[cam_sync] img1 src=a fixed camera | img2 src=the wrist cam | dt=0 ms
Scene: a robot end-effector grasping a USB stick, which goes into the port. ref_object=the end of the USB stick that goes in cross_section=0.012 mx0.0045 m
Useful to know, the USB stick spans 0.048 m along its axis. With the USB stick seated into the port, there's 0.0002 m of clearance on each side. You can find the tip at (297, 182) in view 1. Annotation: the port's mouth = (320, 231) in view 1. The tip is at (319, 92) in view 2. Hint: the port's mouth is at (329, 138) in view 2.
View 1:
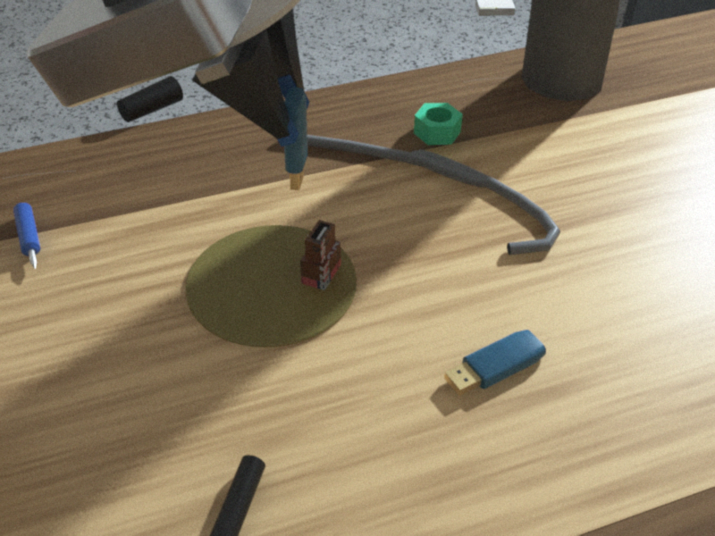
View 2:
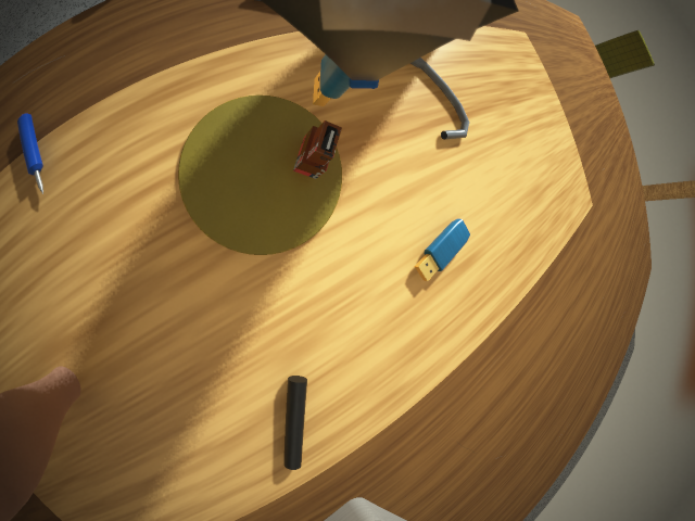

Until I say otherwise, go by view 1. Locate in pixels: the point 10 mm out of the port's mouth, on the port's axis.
(319, 215)

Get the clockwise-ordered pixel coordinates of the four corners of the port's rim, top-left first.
(320, 222), (330, 225), (319, 240), (310, 237)

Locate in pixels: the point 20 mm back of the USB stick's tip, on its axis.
(296, 149)

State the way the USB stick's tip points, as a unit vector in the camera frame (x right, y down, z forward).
[-0.02, 0.70, 0.71]

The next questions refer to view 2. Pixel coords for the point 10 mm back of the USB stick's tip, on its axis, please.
(329, 80)

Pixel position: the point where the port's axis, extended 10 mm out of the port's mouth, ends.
(337, 130)

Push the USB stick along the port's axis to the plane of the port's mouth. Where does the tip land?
(303, 115)

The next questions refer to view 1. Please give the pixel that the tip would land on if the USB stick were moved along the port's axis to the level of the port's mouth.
(299, 216)

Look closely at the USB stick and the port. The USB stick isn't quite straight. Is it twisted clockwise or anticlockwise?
anticlockwise

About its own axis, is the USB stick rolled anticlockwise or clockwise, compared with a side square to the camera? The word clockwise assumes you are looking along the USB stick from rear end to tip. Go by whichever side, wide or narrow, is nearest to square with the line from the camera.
clockwise

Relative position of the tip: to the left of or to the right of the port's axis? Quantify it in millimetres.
10 mm left

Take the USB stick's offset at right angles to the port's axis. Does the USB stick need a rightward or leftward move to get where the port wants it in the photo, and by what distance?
Rightward, 10 mm

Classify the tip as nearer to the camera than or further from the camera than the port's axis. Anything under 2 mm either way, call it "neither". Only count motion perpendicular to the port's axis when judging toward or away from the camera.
further

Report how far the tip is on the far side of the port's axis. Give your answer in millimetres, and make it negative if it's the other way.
12
